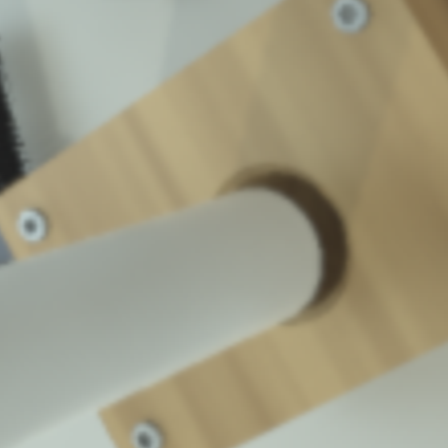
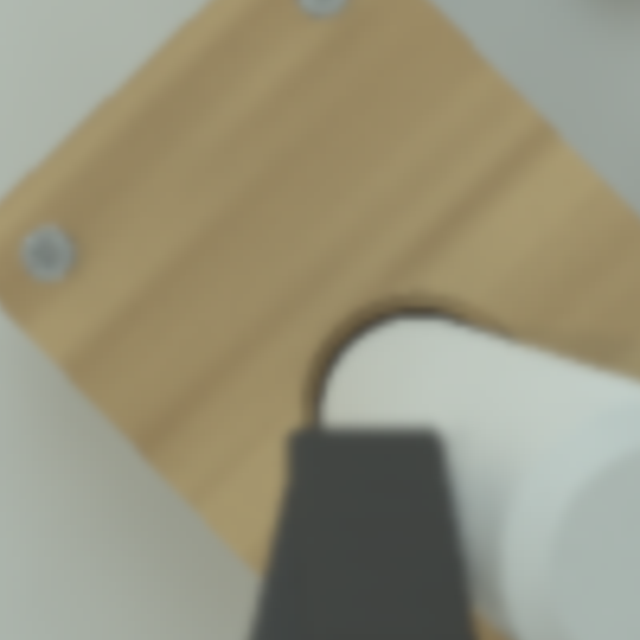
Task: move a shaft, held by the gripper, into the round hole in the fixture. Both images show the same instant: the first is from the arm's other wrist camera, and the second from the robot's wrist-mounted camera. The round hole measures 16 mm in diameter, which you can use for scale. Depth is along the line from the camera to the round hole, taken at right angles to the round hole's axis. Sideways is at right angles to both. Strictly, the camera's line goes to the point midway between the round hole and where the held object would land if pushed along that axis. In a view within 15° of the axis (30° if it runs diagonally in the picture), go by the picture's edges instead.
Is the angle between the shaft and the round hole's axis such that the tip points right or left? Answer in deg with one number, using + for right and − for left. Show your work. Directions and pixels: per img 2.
Tip at x=417, y=415
50 mm back along its center line: x=549, y=494
If it were straight, that would be at x=505, y=495
The difference has a component of 44.3 px right
At about 18.18 px/mm, that's 44.3 / 18.18 = 2.4 mm
Its back end leans asin(2.4 / 50) = 3° that way, so its tip points left
Answer: -3
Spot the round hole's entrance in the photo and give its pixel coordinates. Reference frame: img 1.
x=277, y=244
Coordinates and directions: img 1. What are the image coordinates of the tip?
x=266, y=252
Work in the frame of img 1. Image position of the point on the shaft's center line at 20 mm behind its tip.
x=172, y=289
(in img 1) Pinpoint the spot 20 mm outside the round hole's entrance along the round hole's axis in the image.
x=184, y=289
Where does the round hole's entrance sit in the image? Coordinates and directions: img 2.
x=420, y=412
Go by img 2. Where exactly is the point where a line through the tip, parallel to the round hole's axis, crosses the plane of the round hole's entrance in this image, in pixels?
x=414, y=412
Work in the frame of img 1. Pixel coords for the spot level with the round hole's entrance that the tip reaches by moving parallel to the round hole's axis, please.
x=276, y=248
